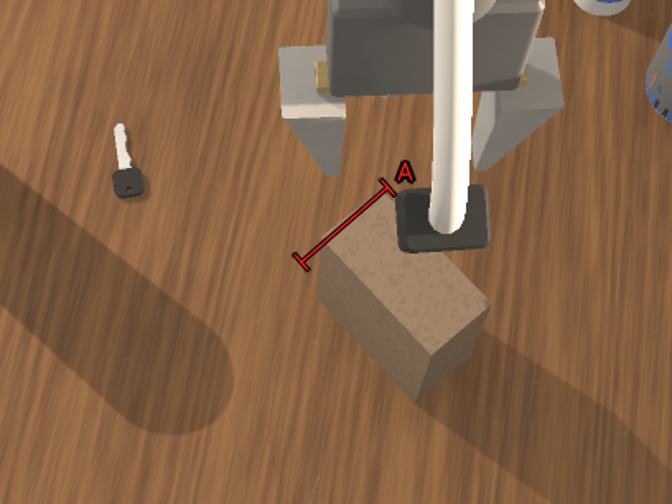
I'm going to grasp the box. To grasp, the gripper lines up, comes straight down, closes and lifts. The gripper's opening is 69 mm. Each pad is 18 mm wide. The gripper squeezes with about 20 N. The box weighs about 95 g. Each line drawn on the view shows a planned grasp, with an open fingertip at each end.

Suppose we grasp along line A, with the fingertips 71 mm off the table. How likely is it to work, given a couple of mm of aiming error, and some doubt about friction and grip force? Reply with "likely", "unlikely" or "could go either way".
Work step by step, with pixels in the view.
Open fingertips: (301, 262) and (387, 187)
Way in: clear.
The fingers overlap it by 23 mm from their tips.
Width at the pads: 44 mm
Once gripped, the pads press on it head-on.
Weight: about 95 g
Center of mass: (398, 301), 44 mm horizontally from the middle of where it's gripped
The pads can hold that.
Answer: likely
